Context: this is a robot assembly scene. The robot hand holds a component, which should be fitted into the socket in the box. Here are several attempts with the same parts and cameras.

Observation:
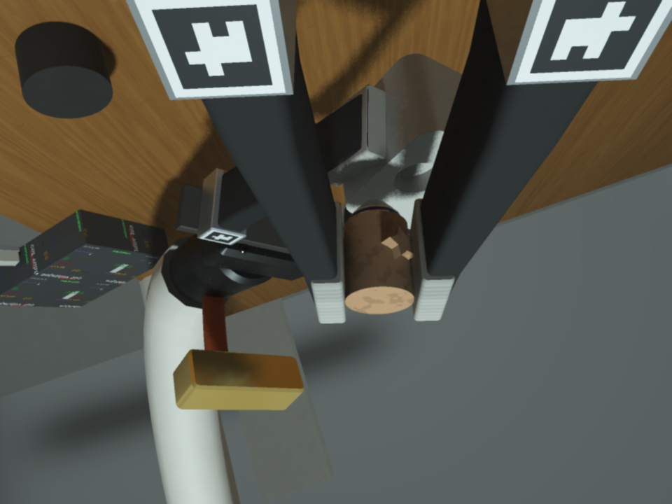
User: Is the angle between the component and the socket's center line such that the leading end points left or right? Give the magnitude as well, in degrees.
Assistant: Right, 6°

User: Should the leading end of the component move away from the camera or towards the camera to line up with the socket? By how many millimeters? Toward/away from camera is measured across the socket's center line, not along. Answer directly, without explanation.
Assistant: Away, 6.3 mm

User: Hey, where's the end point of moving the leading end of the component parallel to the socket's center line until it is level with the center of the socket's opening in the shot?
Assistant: (369, 178)

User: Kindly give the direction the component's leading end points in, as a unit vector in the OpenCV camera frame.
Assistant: [-0.01, -0.87, 0.49]

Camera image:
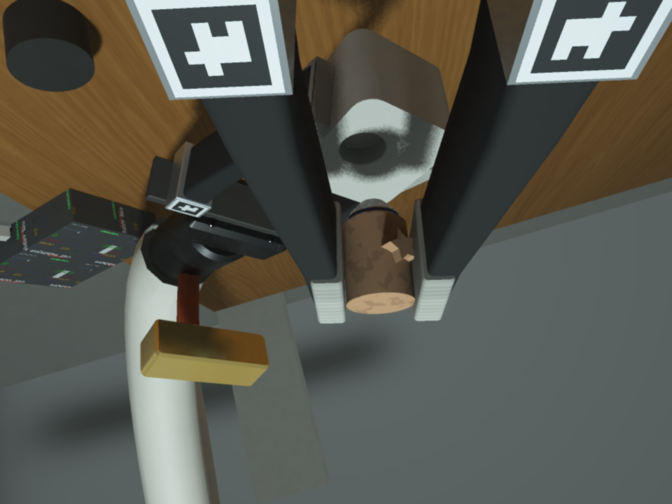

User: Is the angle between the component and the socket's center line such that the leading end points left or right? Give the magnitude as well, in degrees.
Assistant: Right, 1°

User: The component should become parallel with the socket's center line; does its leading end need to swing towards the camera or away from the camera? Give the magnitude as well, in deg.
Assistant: Away, 6°

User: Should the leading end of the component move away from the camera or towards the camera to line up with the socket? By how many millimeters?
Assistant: Away, 5.1 mm

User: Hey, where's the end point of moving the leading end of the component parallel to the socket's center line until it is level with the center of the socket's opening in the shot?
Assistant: (364, 139)

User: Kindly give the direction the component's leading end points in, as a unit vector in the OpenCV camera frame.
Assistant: [-0.05, -0.91, 0.41]

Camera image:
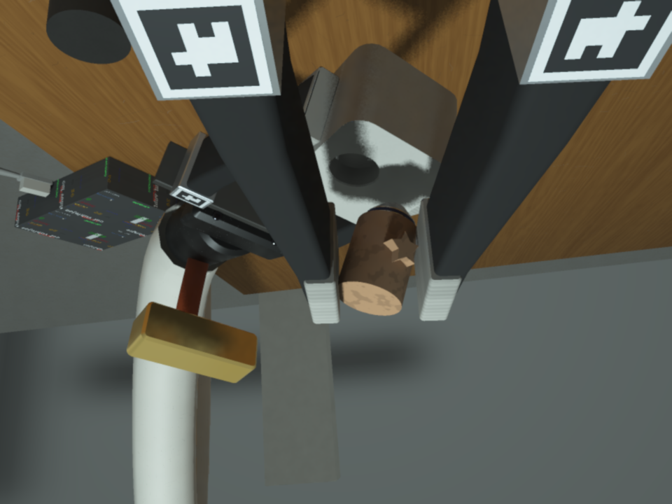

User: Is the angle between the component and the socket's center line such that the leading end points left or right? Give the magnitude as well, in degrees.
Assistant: Right, 9°

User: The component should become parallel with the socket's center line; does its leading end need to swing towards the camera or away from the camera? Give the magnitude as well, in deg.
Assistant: Towards, 1°

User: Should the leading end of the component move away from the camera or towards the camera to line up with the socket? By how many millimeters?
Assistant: Towards, 1.7 mm

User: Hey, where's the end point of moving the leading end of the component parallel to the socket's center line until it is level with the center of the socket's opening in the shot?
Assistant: (396, 178)

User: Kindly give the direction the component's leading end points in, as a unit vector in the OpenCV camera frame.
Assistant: [0.29, -0.83, 0.48]

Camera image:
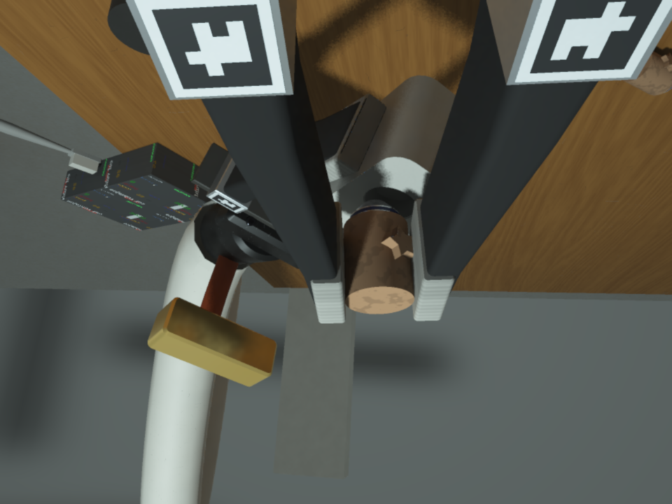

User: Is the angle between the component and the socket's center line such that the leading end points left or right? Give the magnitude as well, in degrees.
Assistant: Left, 16°

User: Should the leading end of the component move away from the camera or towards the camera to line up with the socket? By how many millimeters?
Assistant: Towards, 0.8 mm

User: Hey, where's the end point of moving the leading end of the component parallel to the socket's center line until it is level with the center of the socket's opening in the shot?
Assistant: (375, 201)

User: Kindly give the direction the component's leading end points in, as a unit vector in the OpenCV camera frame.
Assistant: [-0.01, -0.87, 0.49]

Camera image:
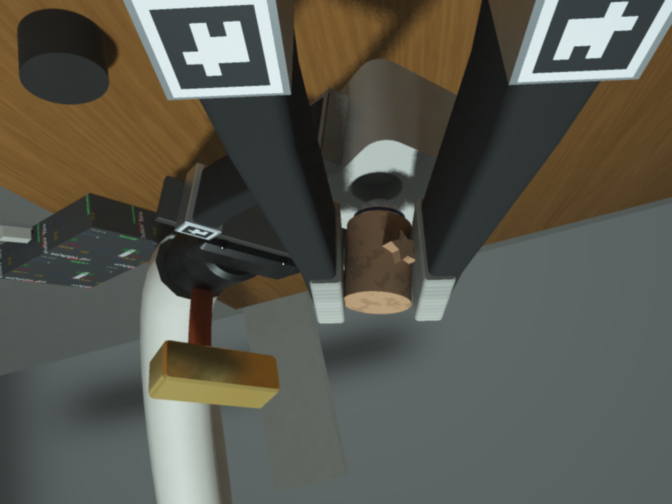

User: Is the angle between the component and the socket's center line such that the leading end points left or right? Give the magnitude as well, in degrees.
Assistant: Right, 5°

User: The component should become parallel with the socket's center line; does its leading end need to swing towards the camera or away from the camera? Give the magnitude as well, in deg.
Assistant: Away, 4°

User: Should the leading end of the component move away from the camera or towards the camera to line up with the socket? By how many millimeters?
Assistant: Away, 1.6 mm

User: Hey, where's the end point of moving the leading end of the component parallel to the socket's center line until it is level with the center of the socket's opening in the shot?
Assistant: (378, 185)

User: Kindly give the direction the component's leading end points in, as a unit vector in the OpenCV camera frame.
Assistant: [0.07, -0.90, 0.42]

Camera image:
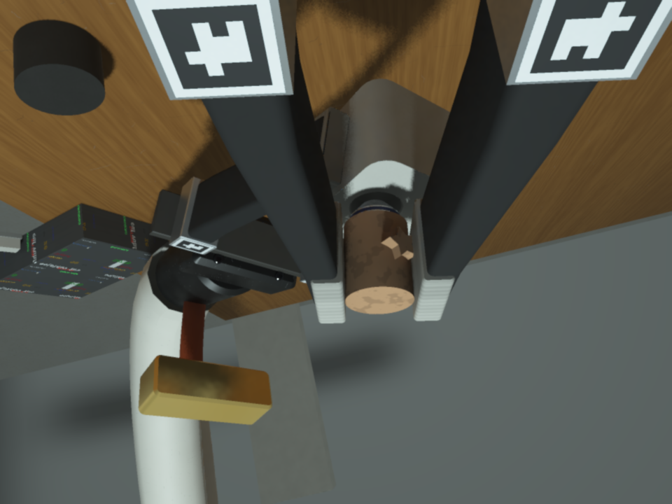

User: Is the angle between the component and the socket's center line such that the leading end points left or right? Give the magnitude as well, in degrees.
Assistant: 0°

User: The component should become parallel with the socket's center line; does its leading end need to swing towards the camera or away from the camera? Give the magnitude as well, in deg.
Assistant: Away, 1°

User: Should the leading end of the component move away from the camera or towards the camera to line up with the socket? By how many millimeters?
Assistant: Away, 2.6 mm

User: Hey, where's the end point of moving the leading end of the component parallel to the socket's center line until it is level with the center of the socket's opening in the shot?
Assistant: (374, 203)

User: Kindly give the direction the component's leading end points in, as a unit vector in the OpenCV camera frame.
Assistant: [-0.01, -0.87, 0.49]

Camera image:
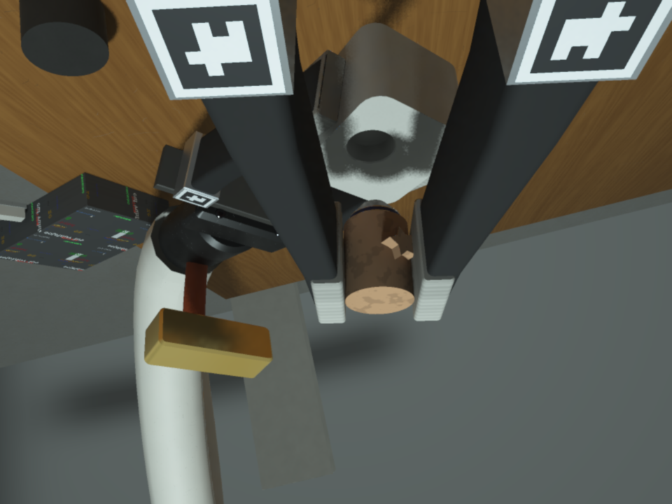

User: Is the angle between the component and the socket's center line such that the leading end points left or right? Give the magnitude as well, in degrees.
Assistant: 0°

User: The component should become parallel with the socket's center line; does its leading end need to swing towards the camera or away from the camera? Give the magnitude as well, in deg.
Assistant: 0°

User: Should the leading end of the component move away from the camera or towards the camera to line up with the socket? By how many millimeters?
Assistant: 0.0 mm

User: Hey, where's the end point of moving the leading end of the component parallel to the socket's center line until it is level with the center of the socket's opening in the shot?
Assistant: (370, 147)

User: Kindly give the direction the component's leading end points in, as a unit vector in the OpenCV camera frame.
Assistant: [-0.01, -0.87, 0.49]

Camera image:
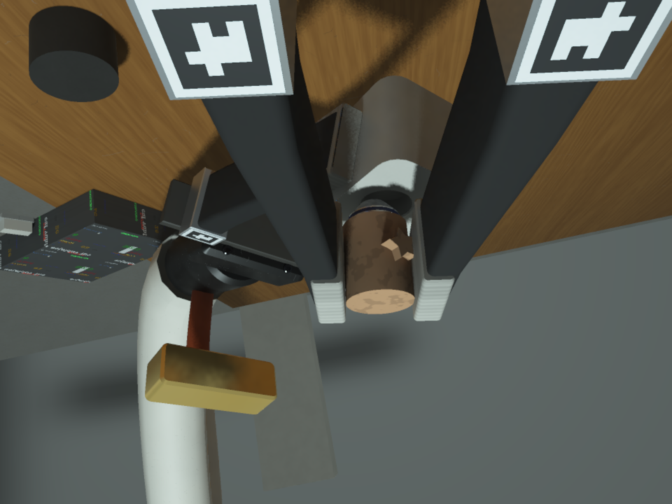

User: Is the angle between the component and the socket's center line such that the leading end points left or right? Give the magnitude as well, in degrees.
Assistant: Left, 3°

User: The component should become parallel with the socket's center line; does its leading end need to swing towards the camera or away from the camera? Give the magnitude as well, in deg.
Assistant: Away, 3°

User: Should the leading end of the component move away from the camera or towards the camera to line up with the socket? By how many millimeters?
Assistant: Away, 3.0 mm

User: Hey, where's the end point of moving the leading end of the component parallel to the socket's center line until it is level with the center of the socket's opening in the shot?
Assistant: (372, 201)

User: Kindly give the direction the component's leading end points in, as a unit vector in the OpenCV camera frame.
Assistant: [-0.03, -0.89, 0.45]
